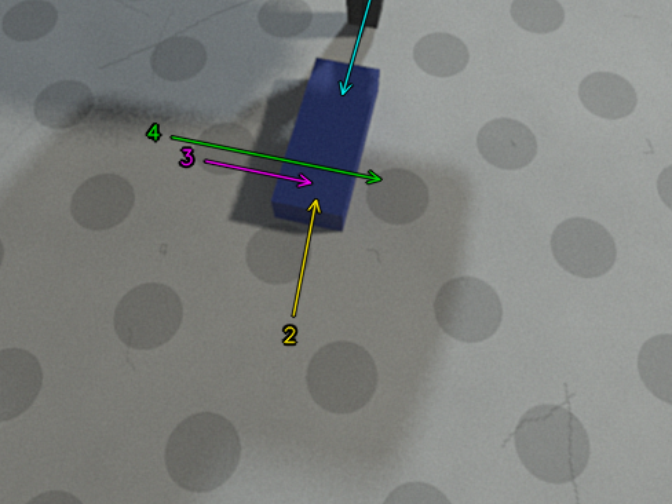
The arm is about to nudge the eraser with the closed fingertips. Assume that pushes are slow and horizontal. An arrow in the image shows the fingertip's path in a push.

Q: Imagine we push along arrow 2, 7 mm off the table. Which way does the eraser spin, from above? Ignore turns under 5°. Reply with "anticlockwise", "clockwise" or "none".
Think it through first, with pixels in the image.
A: The push goes from (293, 315) to (316, 200).
In the image, it goes mostly up.
The center of mass is at (328, 141).
The push's line passes through the center of mass.
Pushing up, through the center of mass, slides it with almost no turn.
Answer: none
